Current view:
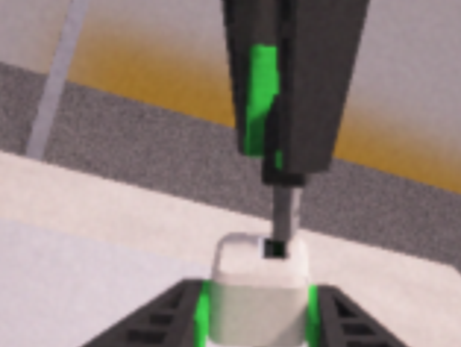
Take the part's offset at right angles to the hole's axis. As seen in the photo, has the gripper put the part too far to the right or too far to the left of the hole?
It has put it too far to the right.
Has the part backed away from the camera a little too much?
Yes
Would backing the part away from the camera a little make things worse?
Yes
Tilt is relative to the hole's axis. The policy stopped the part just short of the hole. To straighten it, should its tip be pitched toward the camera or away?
Its tip should be pitched away from the camera.
